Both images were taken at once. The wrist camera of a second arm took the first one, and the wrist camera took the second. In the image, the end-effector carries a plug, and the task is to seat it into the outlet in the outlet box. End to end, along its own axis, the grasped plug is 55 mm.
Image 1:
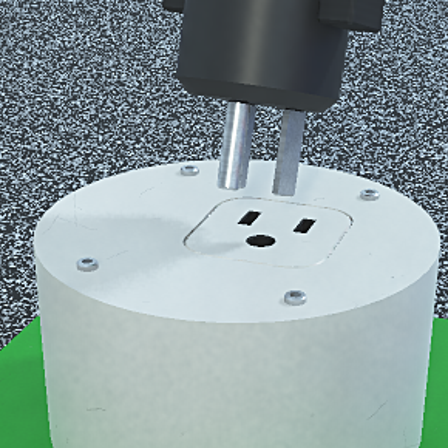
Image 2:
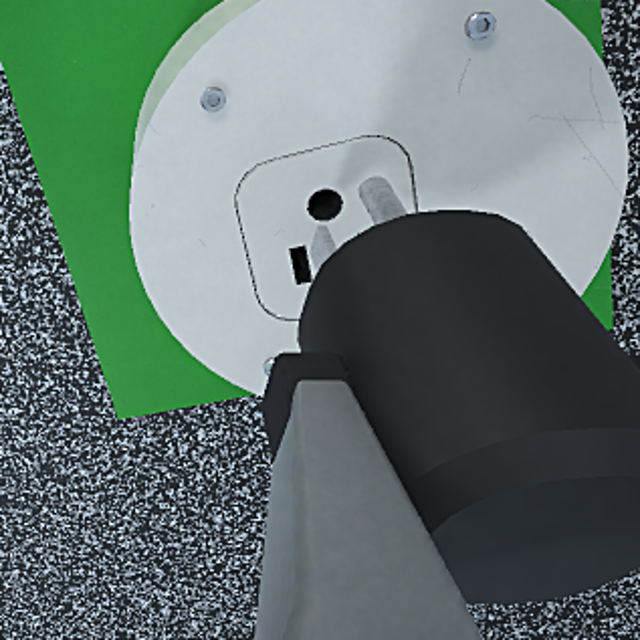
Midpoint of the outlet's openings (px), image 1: (269, 230)
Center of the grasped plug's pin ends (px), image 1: (244, 190)
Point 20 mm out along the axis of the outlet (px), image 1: (271, 140)
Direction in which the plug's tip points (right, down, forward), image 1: [-0.13, 0.96, 0.25]
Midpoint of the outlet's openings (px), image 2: (330, 233)
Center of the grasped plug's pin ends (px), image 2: (362, 215)
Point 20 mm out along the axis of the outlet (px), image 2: (363, 278)
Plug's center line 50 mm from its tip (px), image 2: (516, 505)
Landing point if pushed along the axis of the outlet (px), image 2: (342, 195)
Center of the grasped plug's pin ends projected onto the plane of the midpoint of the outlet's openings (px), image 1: (243, 240)
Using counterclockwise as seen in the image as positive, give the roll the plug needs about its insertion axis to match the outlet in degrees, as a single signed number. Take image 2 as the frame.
17
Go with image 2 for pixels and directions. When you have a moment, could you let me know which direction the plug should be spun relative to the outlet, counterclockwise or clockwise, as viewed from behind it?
Counterclockwise
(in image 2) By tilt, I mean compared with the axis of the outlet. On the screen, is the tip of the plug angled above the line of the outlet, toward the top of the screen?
Yes
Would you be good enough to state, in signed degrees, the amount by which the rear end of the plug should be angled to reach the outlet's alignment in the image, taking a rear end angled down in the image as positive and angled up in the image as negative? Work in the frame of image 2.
-19°
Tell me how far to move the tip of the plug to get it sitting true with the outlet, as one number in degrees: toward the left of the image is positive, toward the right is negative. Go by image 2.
-5°
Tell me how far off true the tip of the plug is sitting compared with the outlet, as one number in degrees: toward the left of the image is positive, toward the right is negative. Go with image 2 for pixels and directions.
5°
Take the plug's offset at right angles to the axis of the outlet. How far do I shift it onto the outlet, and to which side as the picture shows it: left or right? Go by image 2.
1.2 mm to the left
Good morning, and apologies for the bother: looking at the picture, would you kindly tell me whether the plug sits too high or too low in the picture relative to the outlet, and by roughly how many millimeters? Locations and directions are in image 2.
Too high, by 7.7 mm
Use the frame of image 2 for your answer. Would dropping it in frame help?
Yes
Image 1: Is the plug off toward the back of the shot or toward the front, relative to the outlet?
Toward the front
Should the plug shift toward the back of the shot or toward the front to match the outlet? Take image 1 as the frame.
Toward the back
